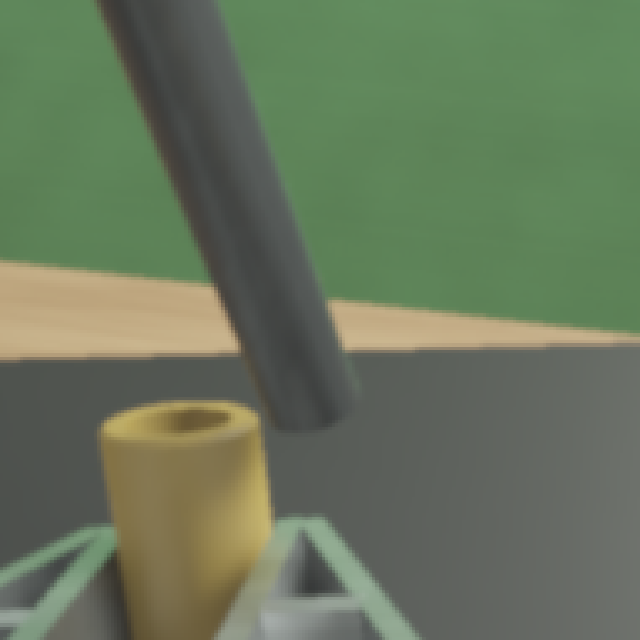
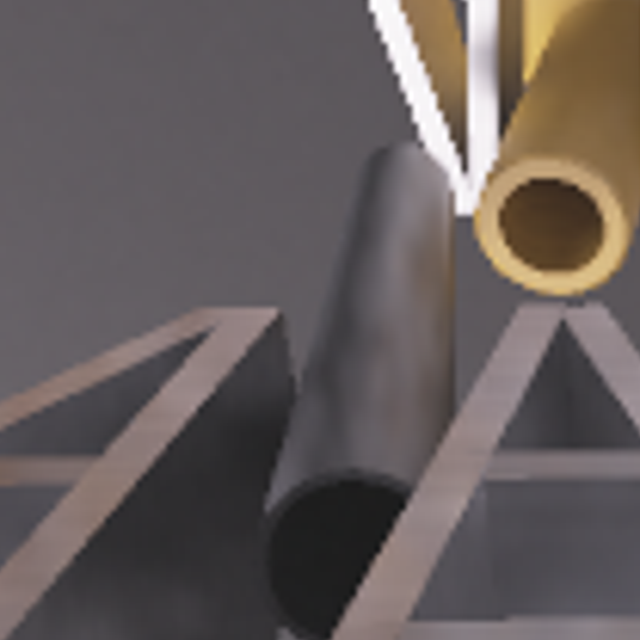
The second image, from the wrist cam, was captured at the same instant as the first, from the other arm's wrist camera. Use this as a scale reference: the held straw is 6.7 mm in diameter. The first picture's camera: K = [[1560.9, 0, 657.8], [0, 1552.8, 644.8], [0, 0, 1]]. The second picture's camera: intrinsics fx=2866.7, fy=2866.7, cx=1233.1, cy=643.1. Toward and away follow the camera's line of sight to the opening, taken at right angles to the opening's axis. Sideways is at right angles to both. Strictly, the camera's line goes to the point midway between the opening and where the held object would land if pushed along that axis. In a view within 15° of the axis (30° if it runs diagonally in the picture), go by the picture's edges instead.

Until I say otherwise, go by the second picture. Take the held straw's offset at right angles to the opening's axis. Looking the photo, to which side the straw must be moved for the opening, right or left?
Right

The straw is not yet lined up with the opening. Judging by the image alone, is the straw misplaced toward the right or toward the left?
Toward the left

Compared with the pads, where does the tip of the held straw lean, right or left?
left

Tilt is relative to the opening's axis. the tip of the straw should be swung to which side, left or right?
right

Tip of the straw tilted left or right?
Left

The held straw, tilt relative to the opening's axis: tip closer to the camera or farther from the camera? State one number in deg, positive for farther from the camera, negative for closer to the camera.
21

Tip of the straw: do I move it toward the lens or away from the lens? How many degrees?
Toward the lens, 21°
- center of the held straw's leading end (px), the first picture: x=314, y=405
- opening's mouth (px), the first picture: x=178, y=420
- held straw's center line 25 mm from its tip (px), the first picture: x=180, y=61
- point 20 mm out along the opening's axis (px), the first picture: x=137, y=129
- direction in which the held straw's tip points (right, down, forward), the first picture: [0.17, 0.72, 0.67]
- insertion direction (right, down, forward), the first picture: [0.02, 0.92, 0.40]
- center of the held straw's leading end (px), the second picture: x=404, y=192
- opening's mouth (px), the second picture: x=552, y=226
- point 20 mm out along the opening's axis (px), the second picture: x=501, y=356
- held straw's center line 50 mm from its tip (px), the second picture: x=389, y=303
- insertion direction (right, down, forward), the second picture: [-0.03, -0.55, 0.84]
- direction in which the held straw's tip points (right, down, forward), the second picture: [-0.25, -0.27, 0.93]
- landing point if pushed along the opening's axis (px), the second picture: x=408, y=184
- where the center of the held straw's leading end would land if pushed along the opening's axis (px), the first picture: x=316, y=423

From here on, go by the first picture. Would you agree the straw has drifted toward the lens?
Yes

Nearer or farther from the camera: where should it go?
farther
